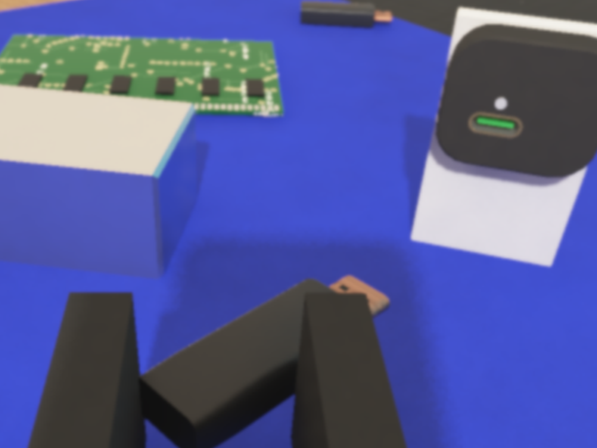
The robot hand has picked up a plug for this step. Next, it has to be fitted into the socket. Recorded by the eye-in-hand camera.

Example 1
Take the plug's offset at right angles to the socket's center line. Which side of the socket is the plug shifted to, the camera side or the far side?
The far side, 5.8 mm.

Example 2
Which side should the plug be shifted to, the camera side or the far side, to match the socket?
The camera side, 5.8 mm.

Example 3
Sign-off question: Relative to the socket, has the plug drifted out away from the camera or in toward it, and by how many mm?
Out away from the camera, 5.8 mm

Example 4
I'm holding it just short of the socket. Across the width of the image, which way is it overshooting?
To the left.

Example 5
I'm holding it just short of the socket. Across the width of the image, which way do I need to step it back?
To the right.

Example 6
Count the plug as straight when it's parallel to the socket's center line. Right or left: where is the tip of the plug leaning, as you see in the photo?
right

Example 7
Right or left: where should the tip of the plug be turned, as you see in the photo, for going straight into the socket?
left

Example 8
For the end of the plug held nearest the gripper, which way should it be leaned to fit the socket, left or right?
right
